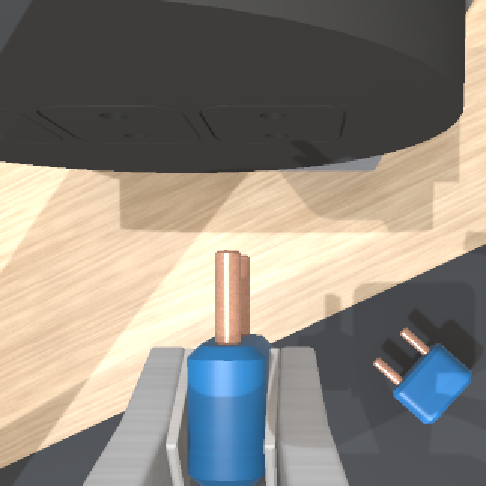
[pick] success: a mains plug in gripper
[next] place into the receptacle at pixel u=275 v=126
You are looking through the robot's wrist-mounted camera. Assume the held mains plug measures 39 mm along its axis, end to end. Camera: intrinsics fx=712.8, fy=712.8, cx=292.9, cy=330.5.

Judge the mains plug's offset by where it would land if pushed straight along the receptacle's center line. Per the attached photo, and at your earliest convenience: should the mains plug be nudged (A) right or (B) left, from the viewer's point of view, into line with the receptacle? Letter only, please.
A

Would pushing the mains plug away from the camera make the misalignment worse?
No
